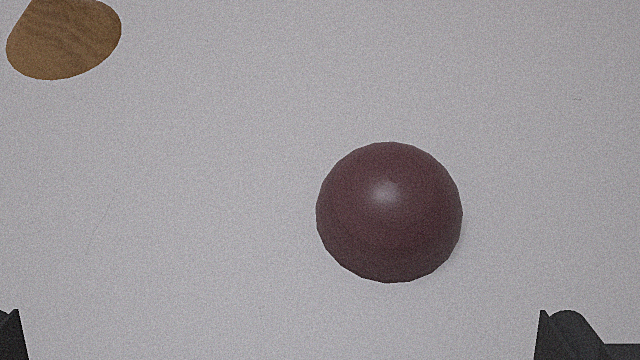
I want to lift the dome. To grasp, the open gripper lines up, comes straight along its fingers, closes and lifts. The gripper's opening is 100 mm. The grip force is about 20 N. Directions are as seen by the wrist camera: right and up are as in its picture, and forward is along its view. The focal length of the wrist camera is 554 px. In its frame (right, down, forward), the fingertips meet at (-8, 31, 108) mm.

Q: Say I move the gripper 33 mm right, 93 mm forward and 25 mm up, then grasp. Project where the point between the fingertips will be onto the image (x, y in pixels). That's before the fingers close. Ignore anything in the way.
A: (389, 195)

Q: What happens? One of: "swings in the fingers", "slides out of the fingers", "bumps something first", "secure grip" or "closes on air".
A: secure grip

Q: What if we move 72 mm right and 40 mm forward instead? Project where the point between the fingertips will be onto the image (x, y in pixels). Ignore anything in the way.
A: (559, 295)

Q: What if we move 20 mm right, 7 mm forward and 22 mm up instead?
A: (377, 220)

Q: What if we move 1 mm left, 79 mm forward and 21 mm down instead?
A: (292, 332)
